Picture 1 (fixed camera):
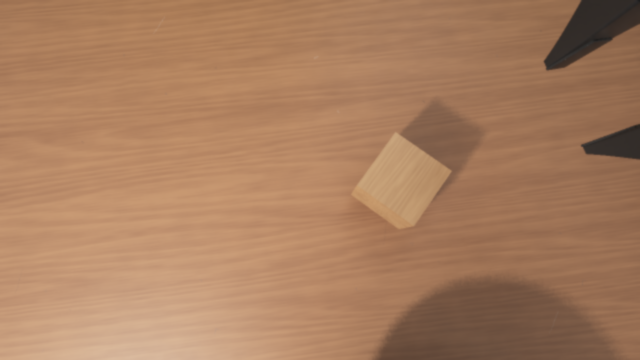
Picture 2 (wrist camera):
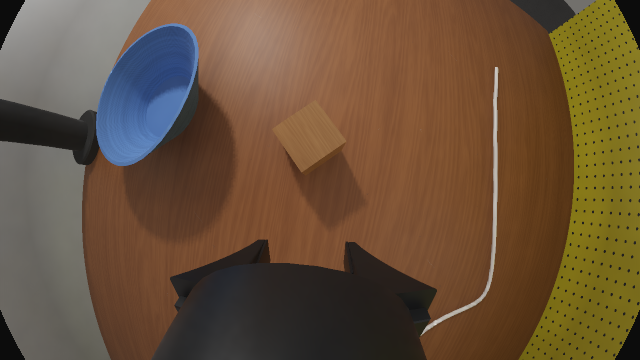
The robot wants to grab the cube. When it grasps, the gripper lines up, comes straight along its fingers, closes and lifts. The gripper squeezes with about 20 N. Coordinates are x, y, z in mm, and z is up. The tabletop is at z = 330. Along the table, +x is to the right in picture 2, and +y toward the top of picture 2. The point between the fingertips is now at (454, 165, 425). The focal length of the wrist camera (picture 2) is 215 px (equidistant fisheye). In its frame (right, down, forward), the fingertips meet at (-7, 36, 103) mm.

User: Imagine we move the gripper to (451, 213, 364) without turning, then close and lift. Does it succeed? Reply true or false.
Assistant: false

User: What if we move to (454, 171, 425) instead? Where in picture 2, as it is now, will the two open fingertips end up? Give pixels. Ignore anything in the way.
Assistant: (268, 238) and (344, 240)

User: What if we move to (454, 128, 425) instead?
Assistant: (273, 310) and (342, 313)

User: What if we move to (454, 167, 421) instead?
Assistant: (270, 243) and (343, 246)

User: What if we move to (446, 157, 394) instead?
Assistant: (269, 247) and (326, 250)
